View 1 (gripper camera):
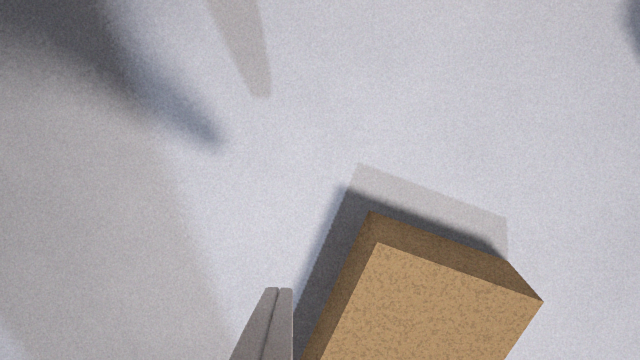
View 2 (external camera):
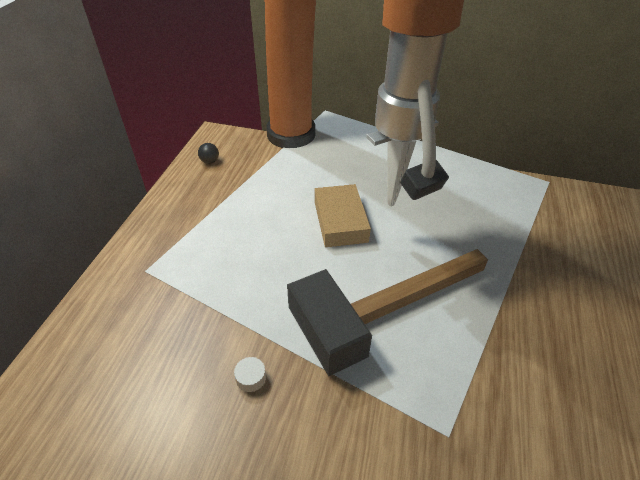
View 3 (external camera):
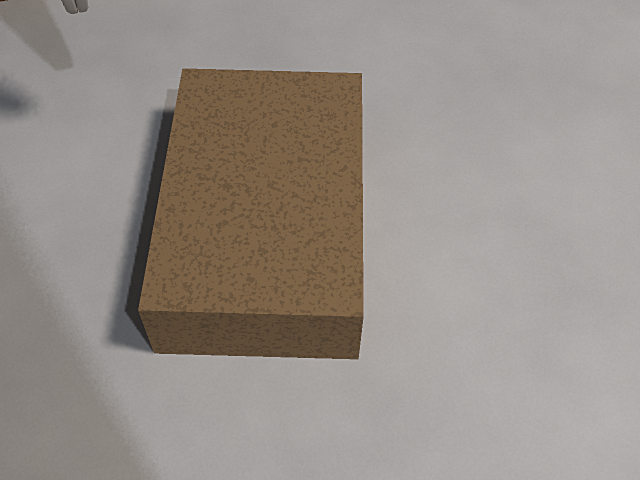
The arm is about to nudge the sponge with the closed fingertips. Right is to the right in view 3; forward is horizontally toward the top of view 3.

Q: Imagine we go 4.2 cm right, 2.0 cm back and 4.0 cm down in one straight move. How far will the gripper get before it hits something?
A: About 5.1 cm
